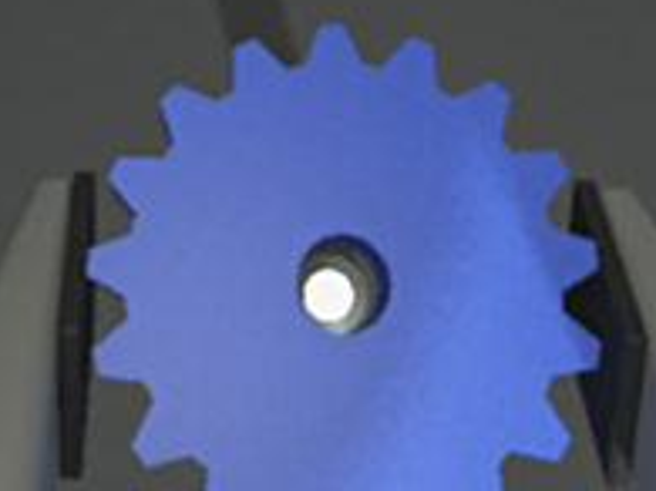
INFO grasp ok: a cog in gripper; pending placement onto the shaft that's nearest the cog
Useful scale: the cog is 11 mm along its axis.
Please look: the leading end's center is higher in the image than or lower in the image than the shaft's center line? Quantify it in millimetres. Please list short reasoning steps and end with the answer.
Leading end at (333, 289), shaft at (328, 295)
Gap along the axis ≈ 14.1 mm
Pushed straight on, it lands at (334, 288)
Its miss has a component of 6.6 px up in the image
Scale that way ≈ 11.09 px/mm
Offset = 6.6 / 11.09 = 0.6 mm
Answer: 0.6 mm higher

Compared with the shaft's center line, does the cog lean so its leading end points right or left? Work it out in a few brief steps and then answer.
Leading end at (333, 289)
10 mm back along its center line: (343, 283)
If it were straight, that would be at (332, 290)
The difference has a component of 11.4 px right
At about 12.15 px/mm, that's 11.4 / 12.15 = 0.9 mm
Its tail end leans asin(0.9 / 10) = 5° that way, so its leading end points left
Answer: left
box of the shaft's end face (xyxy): [305, 271, 351, 319]
